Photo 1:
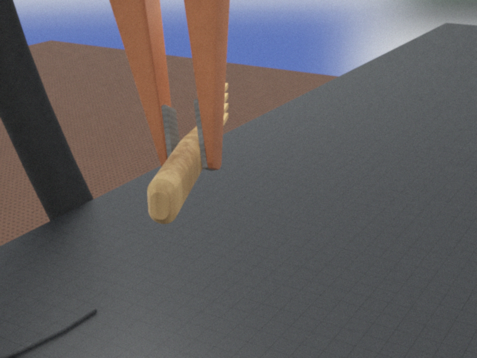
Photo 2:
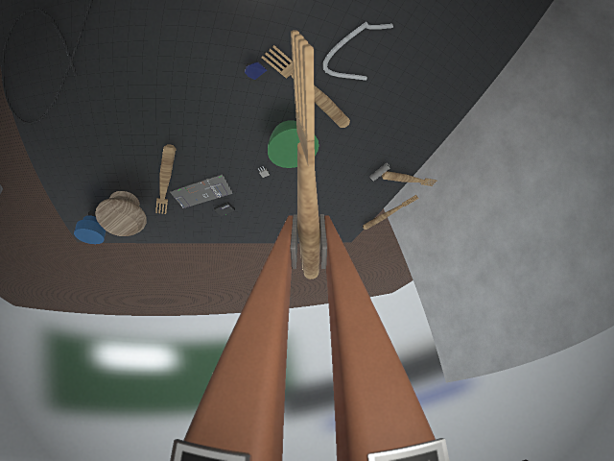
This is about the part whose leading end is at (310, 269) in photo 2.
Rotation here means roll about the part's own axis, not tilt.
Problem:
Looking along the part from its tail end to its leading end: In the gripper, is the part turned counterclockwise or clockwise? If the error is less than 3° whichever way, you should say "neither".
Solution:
counterclockwise
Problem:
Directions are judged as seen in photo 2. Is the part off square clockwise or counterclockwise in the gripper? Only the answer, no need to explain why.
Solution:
counterclockwise
